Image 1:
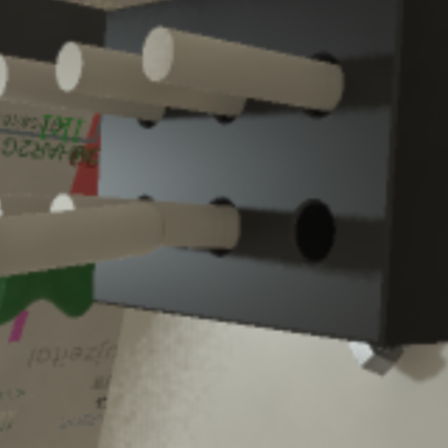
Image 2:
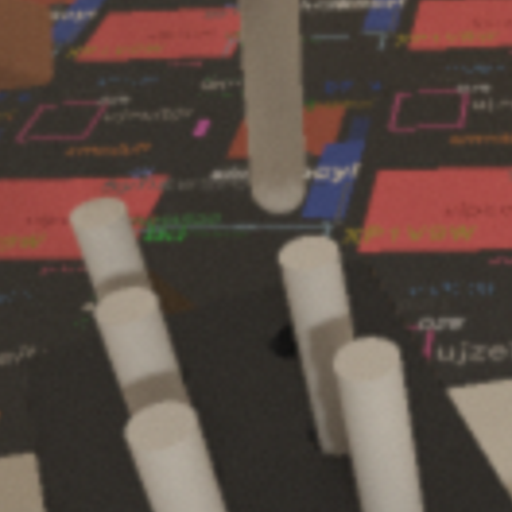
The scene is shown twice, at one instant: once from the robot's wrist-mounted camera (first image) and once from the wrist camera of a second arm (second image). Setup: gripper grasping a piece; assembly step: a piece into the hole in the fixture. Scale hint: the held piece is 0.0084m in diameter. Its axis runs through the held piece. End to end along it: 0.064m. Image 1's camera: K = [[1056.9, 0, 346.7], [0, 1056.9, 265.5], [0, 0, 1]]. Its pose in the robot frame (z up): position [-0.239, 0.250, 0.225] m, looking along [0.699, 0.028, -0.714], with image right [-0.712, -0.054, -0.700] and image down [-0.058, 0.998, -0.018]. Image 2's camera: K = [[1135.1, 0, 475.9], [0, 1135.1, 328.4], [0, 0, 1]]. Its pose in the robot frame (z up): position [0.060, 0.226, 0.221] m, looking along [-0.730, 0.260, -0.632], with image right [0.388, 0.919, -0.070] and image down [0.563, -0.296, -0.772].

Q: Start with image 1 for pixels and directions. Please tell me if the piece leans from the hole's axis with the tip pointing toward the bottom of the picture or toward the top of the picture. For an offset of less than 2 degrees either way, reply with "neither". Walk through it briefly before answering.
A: Tip at [159, 226]
20 mm back along its center line: [51, 240]
If it were straight, that would be at [49, 220]
The difference has a component of 19.2 px toward the bottom of the picture
At about 6.68 px/mm, that's 19.2 / 6.68 = 2.9 mm
Its tail end leans asin(2.9 / 20) = 8° that way, so its tip points toward the top of the picture
So: up
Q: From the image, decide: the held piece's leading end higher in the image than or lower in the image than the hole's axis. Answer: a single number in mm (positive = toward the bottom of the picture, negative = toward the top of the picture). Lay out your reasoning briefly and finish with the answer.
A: Tip at [159, 226], hole at [311, 231]
Gap along the axis ≈ 29.9 mm
Pushed straight in, it lands at [294, 233]
Its miss has a component of 3.2 px toward the bottom of the picture
Scale that way ≈ 5.5 px/mm
Offset = 3.2 / 5.5 = 0.6 mm
So: 0.6
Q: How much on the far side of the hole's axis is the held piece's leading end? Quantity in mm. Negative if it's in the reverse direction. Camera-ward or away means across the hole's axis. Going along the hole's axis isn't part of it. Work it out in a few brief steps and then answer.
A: Image 1: tip at [159, 226], hole at [311, 231]
Image 2: tip at [279, 209], hole at [299, 336]
Let g be the gap along the axis, d the offset away from image 1's camera, and s the offset downward in image 1
s ≈ 0.6 mm
In image 1 it looks 24.9 mm out along the axis: 0.72 g + 0.69 d = 24.9
In image 2 it looks 20.6 mm out along the axis: 0.79 g - 0.61 d + 0.09 s = 20.6
Solving: g = 29.8 mm, d = 5.0 mm
So: 5.0
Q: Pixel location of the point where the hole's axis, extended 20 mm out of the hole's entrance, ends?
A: [225, 226]
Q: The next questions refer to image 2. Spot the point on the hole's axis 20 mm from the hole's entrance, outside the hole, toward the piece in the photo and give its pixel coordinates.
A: [279, 246]
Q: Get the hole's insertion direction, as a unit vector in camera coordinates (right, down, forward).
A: [0.07, 0.77, 0.63]
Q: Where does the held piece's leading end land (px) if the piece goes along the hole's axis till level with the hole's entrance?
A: [309, 351]
